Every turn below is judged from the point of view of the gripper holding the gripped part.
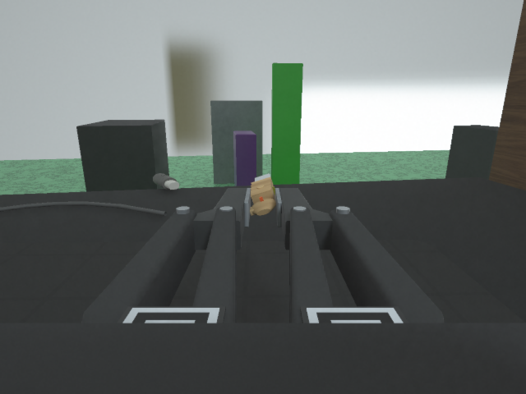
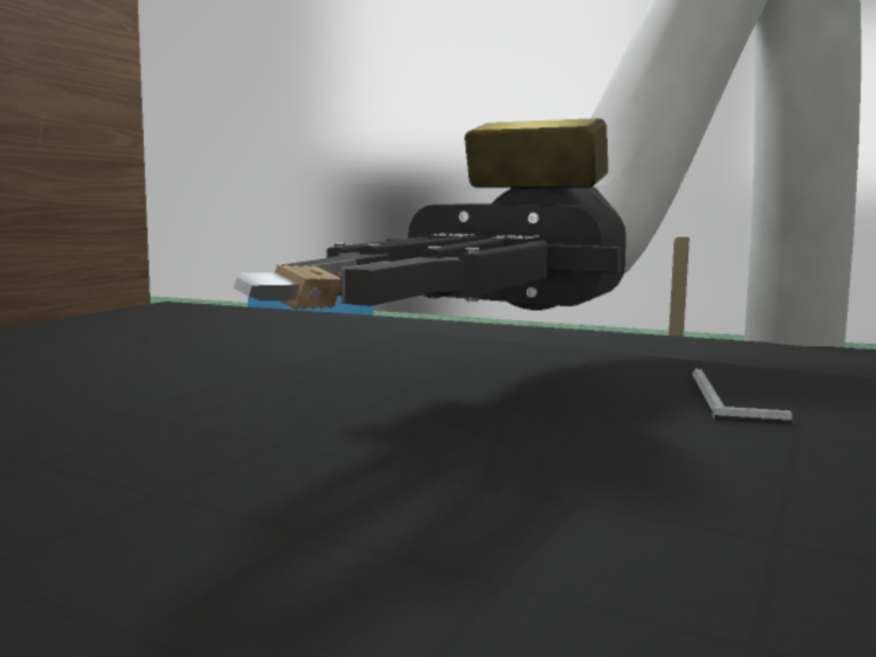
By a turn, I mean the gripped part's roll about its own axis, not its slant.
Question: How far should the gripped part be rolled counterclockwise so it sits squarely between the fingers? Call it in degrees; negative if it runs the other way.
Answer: -18.2
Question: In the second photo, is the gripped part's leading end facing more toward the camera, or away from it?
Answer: Toward
